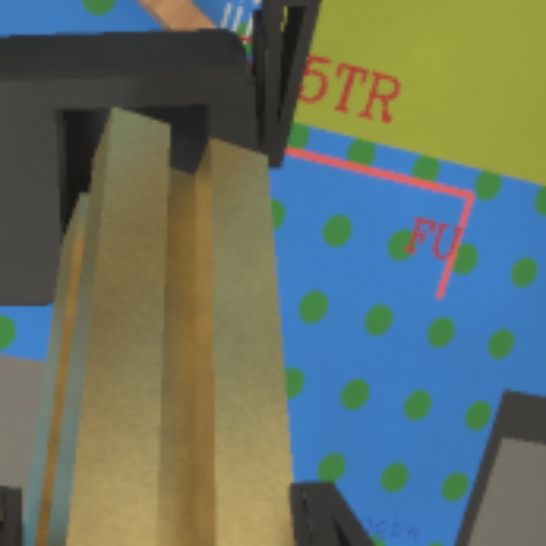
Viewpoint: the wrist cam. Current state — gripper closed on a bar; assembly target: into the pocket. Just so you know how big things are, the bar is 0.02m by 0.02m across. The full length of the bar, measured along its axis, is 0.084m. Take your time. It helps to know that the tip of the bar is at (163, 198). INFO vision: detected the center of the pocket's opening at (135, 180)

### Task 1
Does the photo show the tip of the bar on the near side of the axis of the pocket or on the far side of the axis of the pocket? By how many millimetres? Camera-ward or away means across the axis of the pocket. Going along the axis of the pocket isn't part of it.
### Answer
3.1 mm to the near side
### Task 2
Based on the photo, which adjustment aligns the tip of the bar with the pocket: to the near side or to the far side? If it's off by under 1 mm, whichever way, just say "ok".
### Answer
Far side
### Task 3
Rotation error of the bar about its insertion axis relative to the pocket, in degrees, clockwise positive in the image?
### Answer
+21
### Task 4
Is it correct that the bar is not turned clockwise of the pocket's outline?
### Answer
No
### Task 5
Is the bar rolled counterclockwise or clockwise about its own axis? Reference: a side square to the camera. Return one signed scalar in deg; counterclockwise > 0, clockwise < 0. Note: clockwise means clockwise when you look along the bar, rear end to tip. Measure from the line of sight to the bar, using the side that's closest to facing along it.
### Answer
-17
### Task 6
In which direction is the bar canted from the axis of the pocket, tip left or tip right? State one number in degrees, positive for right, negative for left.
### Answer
2
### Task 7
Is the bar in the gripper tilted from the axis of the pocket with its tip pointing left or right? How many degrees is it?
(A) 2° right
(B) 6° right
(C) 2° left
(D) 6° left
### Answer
A
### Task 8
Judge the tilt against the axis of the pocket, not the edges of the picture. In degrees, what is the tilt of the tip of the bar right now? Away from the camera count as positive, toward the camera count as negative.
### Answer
-9°
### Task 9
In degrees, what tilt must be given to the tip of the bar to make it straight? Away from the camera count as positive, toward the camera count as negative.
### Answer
+9°
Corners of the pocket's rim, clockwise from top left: (55, 109), (211, 104), (214, 250), (62, 255)
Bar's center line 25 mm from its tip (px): (159, 307)
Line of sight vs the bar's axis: 29°
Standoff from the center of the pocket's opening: 16.6 mm
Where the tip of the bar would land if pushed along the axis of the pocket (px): (161, 158)
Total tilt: 10°
